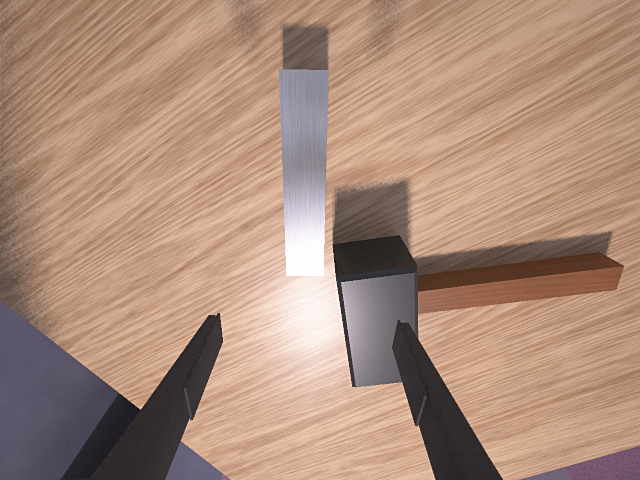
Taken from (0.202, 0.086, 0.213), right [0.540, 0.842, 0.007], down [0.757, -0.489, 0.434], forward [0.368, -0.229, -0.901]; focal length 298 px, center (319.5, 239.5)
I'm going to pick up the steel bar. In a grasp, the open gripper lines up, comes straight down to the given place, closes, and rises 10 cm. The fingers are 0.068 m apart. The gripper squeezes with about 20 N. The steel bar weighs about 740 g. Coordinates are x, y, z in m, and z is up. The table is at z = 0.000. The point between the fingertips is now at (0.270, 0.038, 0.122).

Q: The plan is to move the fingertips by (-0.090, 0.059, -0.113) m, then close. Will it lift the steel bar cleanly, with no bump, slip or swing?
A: No
